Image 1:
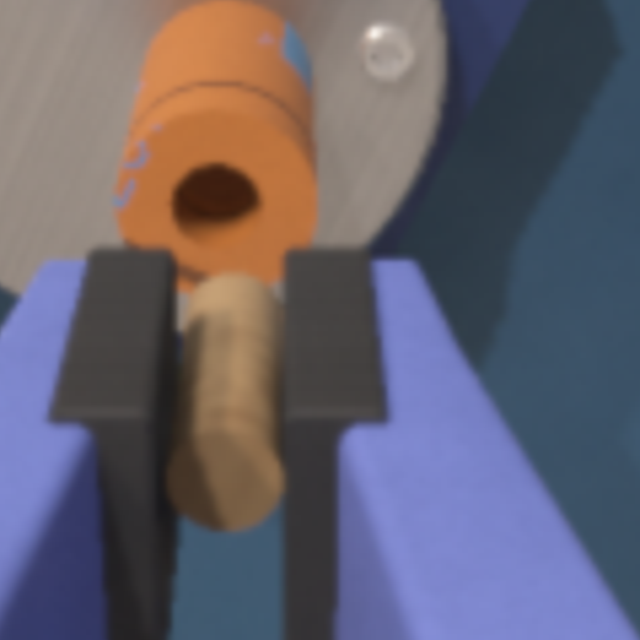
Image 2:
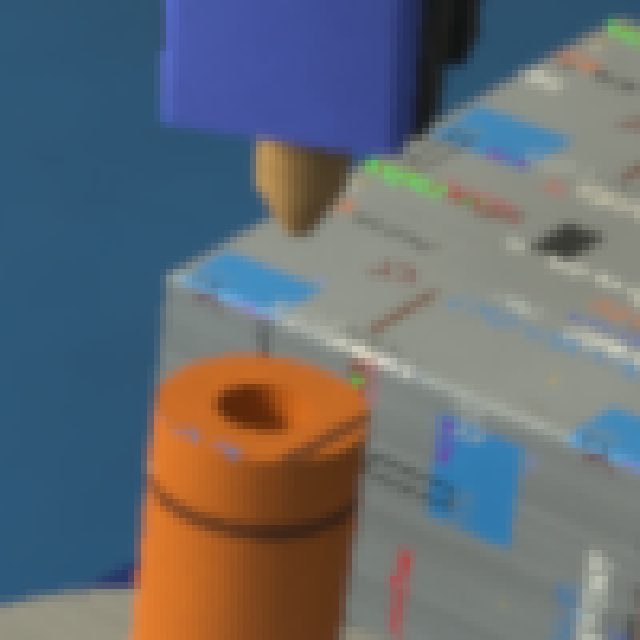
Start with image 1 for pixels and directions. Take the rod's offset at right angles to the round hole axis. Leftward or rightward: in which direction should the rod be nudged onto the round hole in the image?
Leftward

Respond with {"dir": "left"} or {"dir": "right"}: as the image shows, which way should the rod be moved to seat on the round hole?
{"dir": "left"}

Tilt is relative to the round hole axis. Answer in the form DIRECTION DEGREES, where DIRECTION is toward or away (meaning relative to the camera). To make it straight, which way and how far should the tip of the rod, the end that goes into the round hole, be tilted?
toward 2

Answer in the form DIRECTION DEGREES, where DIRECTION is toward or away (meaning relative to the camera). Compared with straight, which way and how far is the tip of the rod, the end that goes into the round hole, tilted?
away 2
